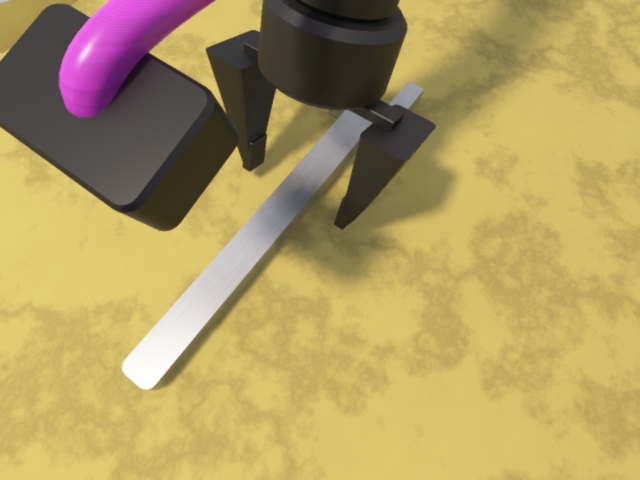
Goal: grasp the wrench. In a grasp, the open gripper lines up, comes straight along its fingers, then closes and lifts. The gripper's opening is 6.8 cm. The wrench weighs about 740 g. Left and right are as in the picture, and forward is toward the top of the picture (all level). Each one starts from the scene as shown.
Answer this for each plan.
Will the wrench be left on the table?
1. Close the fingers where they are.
No.
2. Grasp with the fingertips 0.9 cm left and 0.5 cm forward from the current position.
No.
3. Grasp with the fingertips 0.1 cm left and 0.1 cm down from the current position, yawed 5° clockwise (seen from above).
No.
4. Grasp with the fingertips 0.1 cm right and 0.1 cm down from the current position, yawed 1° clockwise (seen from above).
No.
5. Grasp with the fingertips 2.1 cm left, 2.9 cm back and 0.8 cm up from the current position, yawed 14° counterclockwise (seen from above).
Yes.
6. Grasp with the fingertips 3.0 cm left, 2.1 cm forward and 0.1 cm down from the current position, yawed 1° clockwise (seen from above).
Yes.
